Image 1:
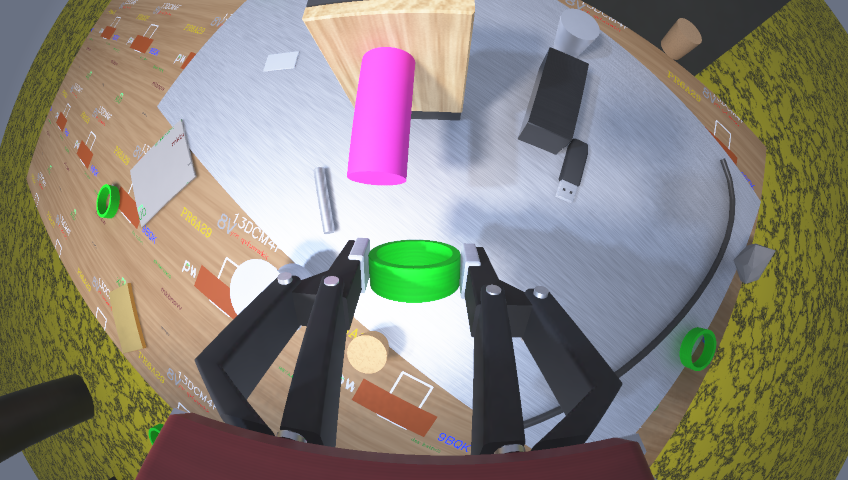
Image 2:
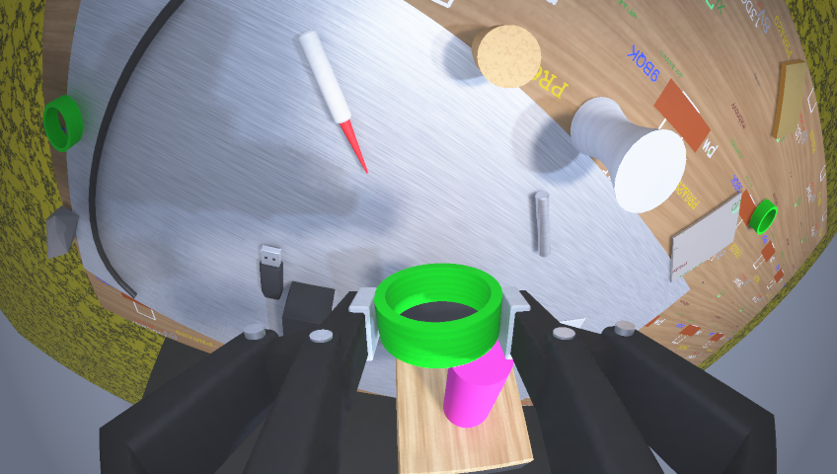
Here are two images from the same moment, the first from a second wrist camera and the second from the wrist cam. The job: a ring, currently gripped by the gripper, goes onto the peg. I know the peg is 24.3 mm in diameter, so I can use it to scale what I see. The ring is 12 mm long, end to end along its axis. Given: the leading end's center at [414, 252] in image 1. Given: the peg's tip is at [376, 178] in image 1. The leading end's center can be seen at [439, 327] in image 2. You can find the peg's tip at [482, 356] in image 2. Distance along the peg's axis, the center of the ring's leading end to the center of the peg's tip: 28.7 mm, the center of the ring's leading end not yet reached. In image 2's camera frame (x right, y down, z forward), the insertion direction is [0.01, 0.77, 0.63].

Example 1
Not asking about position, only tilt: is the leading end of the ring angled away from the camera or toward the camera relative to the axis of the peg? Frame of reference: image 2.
toward
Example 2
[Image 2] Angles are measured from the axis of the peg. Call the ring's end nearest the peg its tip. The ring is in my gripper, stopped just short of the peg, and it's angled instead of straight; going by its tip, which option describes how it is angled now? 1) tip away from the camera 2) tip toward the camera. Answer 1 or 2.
2
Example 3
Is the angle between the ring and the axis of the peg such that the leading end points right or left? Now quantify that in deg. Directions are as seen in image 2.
7° right
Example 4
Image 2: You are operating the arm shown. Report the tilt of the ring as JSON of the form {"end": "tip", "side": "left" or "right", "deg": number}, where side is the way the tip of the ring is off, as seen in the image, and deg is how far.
{"end": "tip", "side": "right", "deg": 7}
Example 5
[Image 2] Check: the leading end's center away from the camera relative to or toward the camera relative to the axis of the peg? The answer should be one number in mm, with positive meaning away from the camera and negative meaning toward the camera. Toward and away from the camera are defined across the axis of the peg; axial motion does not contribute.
-9.0
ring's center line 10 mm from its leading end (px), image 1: [414, 276]
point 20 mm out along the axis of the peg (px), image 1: [373, 228]
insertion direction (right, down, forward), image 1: [0.05, -1.00, 0.07]
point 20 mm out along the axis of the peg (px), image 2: [490, 327]
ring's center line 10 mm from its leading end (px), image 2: [438, 298]
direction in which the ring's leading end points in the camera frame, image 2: [0.06, 0.94, 0.34]
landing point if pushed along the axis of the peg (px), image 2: [436, 370]
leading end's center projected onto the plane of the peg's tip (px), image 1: [418, 177]
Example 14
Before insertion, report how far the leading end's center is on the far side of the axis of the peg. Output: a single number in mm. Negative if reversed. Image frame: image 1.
-6.8
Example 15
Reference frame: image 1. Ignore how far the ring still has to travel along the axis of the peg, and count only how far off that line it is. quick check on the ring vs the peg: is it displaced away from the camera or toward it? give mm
toward the camera, 6.8 mm
